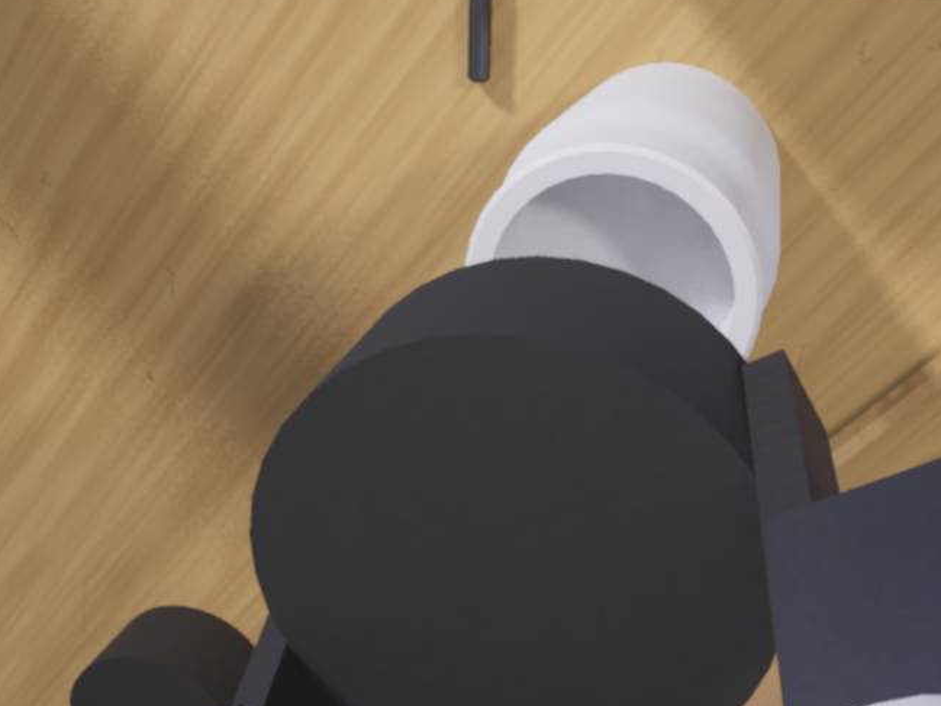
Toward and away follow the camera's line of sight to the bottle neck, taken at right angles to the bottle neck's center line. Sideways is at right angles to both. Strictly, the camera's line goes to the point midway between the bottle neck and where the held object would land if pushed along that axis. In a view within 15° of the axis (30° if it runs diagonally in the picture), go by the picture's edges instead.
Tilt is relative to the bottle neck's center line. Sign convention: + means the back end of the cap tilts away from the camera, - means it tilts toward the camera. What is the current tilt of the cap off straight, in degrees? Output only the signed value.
+2
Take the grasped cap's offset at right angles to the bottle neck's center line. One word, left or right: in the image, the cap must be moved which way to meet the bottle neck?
left
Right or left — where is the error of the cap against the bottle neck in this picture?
Right
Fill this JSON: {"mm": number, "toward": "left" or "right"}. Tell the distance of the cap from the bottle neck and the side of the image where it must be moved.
{"mm": 2.8, "toward": "left"}
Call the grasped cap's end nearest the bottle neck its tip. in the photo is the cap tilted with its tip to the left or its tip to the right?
left
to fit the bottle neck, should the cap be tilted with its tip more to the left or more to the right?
right
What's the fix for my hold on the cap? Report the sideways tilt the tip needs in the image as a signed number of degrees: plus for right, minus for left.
2°
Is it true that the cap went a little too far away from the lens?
Yes
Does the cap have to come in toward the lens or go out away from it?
in
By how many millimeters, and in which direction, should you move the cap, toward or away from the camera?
4.8 mm toward the camera
